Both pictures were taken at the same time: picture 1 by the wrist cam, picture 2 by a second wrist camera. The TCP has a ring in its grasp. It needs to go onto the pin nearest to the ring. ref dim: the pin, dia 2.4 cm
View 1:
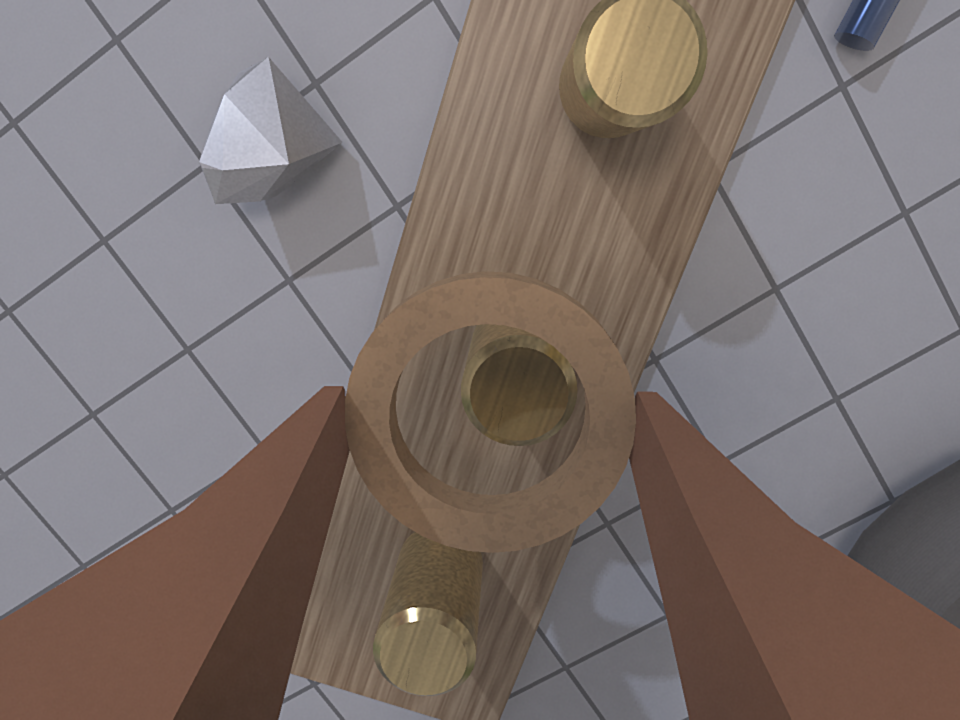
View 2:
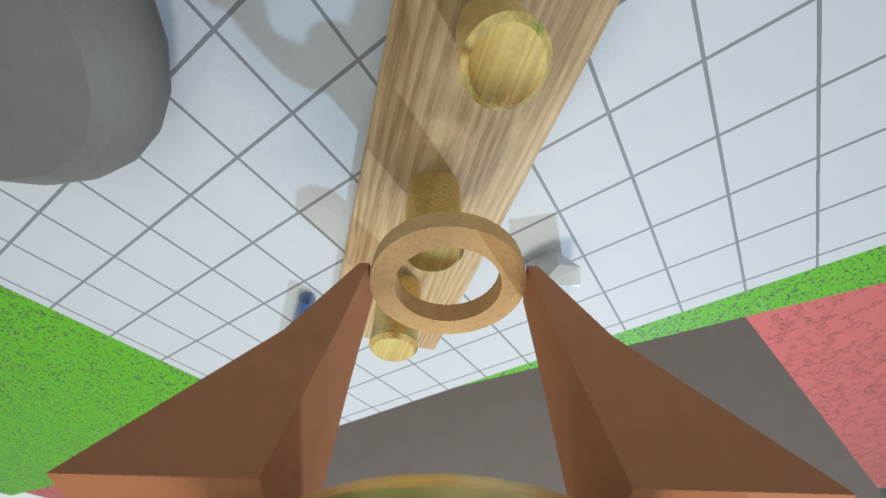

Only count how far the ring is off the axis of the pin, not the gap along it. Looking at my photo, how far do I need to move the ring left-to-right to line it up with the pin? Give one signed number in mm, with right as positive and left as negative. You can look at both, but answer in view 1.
+5.6 mm
